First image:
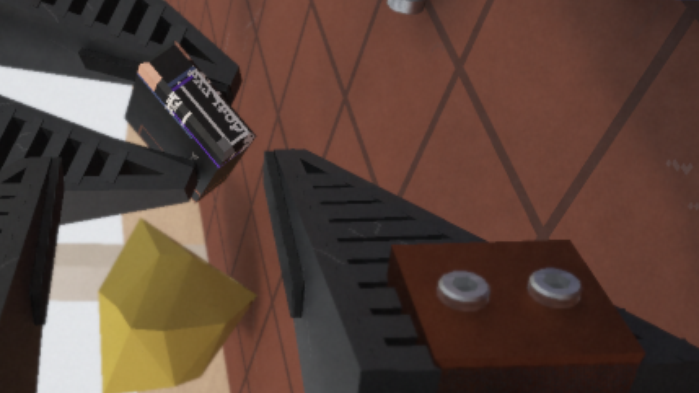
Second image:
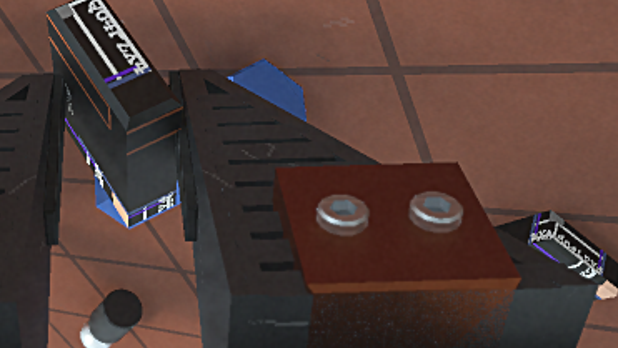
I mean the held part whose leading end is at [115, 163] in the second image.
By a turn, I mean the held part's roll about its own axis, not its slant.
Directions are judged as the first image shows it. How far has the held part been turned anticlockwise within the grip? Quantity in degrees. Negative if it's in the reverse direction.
-27.1

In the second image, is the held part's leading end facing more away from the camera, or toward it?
Away
